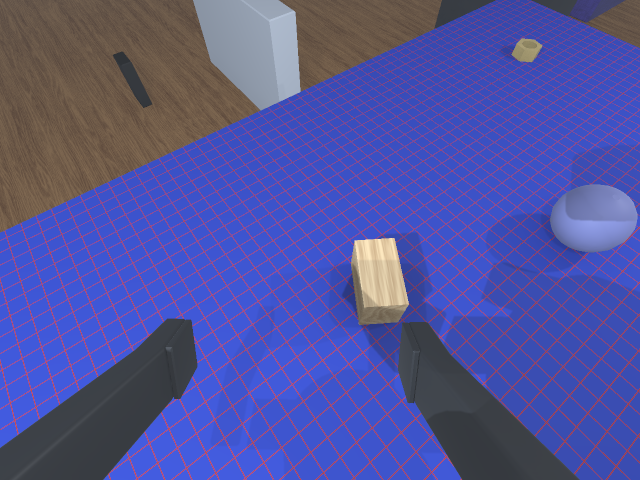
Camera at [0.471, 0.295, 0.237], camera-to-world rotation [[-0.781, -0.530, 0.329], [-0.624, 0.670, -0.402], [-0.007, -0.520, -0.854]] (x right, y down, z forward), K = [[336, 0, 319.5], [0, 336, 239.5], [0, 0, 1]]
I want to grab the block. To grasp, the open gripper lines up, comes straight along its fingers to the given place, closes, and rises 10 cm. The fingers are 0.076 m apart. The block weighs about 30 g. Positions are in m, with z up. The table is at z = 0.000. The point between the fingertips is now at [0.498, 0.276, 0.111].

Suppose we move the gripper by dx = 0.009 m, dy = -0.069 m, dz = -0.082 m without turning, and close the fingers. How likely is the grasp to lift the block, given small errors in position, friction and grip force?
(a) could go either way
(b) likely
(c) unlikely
b

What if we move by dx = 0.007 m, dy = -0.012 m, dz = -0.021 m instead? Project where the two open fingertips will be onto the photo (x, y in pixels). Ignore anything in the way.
[220, 323] and [391, 326]

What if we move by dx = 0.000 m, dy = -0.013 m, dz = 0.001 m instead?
[220, 315] and [418, 318]
